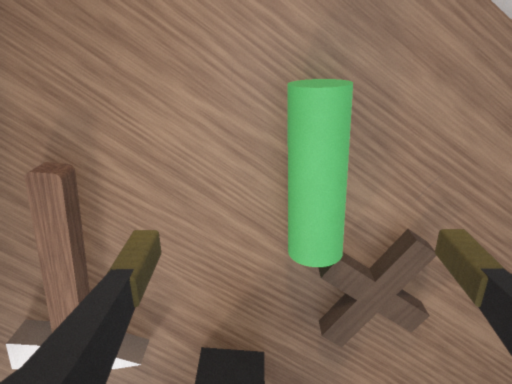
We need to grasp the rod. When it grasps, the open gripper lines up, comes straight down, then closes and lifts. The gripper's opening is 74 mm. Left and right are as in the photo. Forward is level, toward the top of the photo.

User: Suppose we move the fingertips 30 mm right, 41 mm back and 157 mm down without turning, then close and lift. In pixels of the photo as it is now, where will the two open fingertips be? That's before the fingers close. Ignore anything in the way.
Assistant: [264, 176] and [371, 176]

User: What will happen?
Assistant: It's held firmly, and lifts cleanly.
